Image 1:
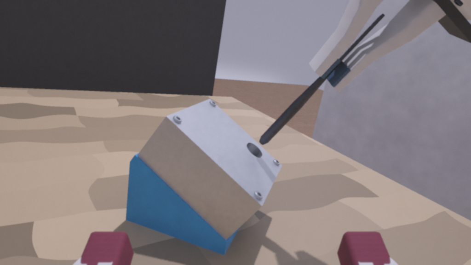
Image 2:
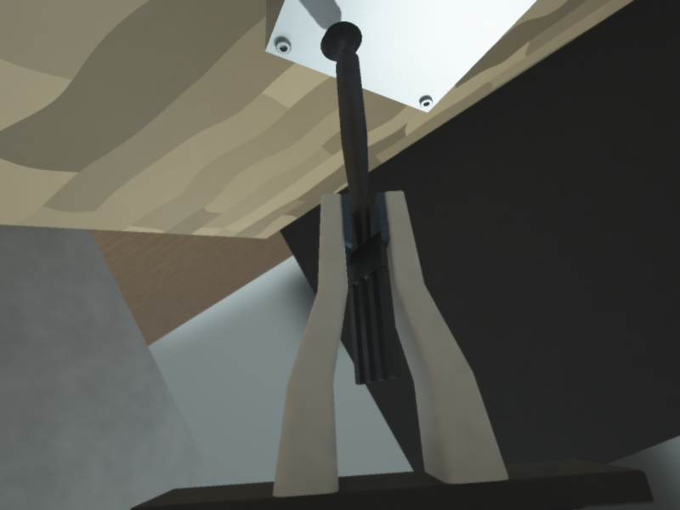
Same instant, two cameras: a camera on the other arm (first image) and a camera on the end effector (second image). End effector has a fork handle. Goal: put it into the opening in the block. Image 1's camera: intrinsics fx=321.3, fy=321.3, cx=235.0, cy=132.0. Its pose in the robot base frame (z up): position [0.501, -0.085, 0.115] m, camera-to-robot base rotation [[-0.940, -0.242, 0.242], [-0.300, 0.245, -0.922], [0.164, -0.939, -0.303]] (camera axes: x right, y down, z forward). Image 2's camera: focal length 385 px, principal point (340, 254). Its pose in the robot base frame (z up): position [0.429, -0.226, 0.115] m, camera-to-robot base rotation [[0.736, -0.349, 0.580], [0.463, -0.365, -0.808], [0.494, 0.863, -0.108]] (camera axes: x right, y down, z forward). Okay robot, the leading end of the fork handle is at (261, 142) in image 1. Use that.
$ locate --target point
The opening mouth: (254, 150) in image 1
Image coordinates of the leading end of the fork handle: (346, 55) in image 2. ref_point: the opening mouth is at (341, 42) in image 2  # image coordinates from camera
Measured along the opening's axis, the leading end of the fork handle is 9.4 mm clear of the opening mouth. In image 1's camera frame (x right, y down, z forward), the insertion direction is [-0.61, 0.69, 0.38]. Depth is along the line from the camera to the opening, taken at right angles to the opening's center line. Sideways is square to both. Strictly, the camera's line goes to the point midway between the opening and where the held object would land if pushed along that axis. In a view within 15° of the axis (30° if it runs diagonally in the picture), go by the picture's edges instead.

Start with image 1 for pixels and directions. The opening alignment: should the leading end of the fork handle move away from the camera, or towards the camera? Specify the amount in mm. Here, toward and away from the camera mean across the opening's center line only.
3 mm away
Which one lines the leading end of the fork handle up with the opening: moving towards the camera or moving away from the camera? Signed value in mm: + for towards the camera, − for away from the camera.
-3
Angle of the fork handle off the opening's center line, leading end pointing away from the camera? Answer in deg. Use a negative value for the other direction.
0.4
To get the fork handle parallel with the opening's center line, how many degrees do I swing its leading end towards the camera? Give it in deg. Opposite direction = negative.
0.4
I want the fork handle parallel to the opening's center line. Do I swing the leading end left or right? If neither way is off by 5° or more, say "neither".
neither
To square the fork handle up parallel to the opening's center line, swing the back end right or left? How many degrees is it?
0.2° left
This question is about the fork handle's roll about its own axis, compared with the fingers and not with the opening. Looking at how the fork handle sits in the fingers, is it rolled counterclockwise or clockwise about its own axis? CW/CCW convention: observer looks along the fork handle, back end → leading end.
Clockwise
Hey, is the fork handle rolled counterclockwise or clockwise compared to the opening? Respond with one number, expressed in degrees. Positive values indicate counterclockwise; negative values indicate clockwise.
0.0
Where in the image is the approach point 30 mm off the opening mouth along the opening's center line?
(280, 122)
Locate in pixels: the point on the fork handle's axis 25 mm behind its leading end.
(283, 119)
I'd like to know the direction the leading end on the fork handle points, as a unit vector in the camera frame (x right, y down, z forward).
[-0.61, 0.69, 0.39]
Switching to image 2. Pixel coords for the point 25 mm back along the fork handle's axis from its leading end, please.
(351, 106)
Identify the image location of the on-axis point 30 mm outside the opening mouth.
(346, 102)
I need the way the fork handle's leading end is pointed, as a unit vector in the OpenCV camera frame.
[-0.06, -0.92, 0.39]
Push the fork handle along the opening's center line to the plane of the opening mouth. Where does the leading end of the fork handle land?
(344, 37)
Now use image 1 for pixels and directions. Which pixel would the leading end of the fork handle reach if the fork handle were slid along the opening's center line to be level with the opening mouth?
(253, 150)
